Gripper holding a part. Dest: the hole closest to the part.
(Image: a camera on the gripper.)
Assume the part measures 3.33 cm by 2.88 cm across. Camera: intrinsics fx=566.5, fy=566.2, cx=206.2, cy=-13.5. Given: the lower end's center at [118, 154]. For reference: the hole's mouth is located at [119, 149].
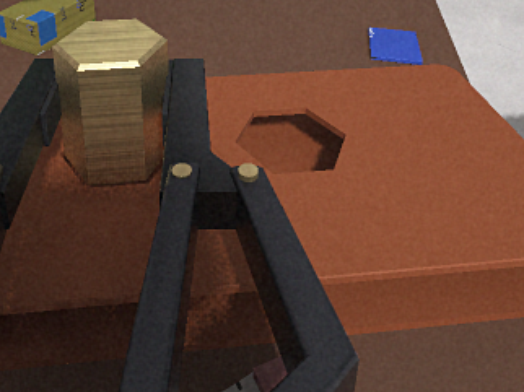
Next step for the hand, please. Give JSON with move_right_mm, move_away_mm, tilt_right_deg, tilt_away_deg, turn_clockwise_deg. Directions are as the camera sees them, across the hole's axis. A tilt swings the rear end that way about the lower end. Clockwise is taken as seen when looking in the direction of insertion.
{"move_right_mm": 0.4, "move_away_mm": 2.5, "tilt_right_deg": 0, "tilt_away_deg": -1, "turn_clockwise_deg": 1}

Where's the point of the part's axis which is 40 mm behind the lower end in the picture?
[110, 42]

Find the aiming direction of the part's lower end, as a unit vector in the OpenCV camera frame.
[0.00, 0.92, 0.38]

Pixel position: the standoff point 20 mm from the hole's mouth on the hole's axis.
[115, 97]

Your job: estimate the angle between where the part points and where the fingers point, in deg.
91°

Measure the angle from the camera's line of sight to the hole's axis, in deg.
51°

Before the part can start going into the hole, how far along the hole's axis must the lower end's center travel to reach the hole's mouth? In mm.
0 mm
